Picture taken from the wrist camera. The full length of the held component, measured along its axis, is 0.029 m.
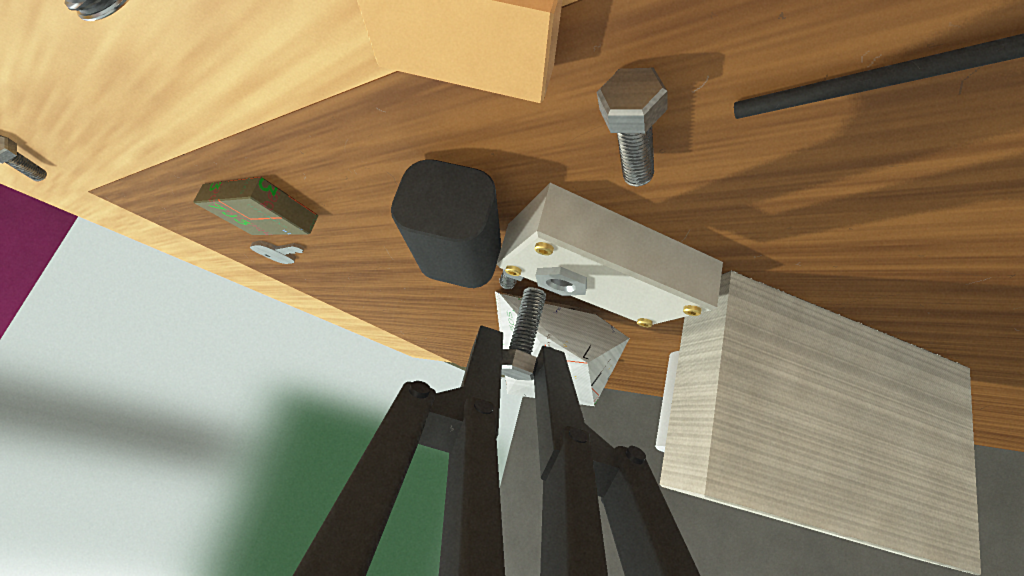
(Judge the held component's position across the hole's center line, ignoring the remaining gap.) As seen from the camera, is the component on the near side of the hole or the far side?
near

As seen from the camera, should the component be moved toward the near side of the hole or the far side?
far

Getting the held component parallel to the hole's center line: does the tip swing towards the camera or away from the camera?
towards

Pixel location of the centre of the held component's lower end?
(535, 292)

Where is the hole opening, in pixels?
(560, 285)

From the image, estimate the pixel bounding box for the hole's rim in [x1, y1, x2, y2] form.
[549, 280, 572, 290]

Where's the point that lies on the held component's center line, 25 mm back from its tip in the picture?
(517, 361)

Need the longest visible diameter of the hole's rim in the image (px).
23 px

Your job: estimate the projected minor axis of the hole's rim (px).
8 px

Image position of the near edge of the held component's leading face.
(536, 287)

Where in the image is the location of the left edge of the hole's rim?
(549, 282)

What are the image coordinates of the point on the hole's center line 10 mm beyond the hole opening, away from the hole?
(554, 311)

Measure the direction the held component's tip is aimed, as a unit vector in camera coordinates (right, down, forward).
[0.25, -0.88, 0.40]

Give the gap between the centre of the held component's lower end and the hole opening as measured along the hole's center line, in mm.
6.6 mm

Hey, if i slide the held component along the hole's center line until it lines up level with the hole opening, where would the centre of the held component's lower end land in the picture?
(539, 275)
